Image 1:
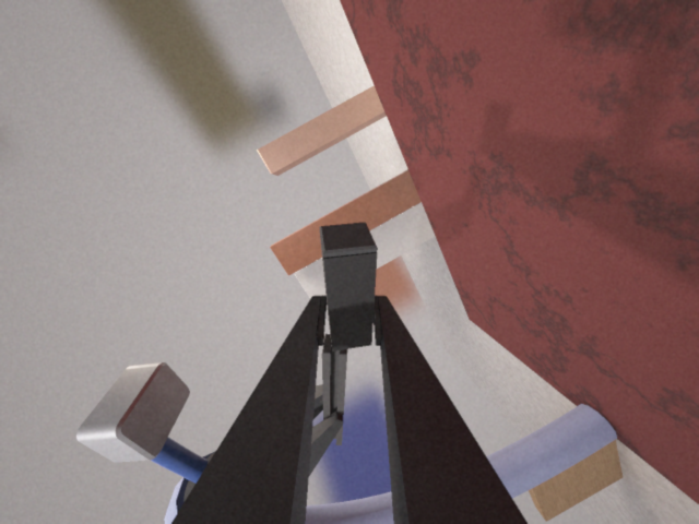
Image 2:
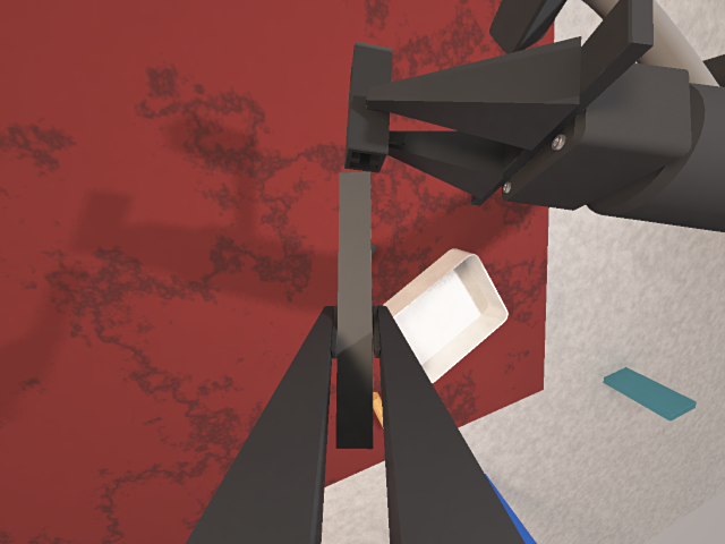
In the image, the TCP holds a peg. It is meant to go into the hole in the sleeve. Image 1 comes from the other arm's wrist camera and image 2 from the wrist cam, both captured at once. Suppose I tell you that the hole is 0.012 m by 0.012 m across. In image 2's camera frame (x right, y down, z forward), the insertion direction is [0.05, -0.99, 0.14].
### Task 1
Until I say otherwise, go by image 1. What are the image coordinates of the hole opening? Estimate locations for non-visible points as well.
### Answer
(349, 332)

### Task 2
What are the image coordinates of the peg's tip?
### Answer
(335, 343)

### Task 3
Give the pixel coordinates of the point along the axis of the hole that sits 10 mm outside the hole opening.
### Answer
(349, 347)

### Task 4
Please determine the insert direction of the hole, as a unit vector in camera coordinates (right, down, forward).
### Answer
[-0.02, -0.80, -0.60]

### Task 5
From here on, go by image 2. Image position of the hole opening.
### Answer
(364, 161)

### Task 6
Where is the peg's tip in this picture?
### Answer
(355, 179)

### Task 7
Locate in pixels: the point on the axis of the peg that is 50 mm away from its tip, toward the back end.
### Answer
(355, 310)

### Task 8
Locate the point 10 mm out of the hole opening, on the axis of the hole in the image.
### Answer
(363, 184)

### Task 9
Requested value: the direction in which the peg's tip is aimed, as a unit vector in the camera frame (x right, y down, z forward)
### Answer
[0.00, -0.98, 0.20]

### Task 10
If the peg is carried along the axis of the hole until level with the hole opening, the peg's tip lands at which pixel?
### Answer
(357, 152)

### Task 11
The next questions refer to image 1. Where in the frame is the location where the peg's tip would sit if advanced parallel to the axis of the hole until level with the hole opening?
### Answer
(334, 327)

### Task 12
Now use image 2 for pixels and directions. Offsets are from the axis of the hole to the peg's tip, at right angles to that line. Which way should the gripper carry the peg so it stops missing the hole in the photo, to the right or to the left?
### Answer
It should carry it to the right.

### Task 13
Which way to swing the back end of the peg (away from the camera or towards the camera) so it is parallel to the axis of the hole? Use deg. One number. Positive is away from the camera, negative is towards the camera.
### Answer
4

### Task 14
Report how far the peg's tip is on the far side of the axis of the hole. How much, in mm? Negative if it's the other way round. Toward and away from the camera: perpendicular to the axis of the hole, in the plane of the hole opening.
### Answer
-6.2

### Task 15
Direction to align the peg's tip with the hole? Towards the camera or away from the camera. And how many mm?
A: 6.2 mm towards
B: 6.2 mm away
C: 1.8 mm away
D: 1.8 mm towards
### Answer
B

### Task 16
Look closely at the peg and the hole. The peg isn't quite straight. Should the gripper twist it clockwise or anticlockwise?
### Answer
clockwise

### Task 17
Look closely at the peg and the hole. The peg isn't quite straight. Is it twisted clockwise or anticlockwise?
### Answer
anticlockwise

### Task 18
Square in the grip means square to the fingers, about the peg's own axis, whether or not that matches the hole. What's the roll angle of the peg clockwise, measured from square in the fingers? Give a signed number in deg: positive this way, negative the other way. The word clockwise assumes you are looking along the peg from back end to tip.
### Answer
-4

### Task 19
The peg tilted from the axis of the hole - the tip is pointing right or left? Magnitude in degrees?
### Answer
Left, 3 degrees

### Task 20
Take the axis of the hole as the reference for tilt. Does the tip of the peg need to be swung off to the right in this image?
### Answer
Yes.

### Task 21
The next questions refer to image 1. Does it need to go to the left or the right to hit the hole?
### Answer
right
